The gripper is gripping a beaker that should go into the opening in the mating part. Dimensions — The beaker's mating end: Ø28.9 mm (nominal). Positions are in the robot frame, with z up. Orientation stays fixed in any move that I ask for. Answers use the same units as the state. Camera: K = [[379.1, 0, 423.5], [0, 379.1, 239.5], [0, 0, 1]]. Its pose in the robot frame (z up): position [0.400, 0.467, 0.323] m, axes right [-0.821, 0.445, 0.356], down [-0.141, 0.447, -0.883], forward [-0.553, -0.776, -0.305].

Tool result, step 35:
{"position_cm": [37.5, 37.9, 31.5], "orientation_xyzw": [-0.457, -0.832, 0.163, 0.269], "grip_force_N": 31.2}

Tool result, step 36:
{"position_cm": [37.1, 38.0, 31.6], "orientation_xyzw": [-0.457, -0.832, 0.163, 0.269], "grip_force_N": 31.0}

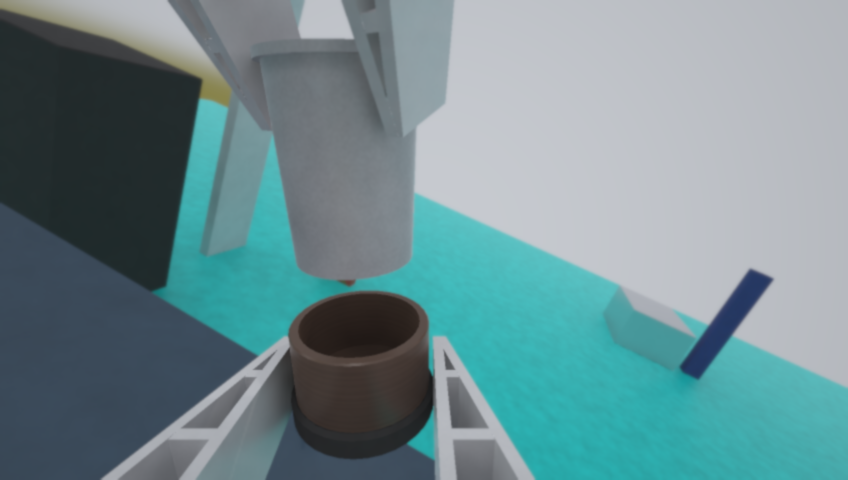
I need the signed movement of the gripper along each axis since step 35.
[-0.4, 0.1, 0.1]
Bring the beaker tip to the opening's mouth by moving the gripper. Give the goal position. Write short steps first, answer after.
Now at [37.1, 38.0, 31.6]
Move by [-0.6, 0.3, -1.8]
x: 37.1 - 0.6 = 36.5
y: 38.0 + 0.3 = 38.3
z: 31.6 - 1.8 = 29.8
So: [36.5, 38.3, 29.8]
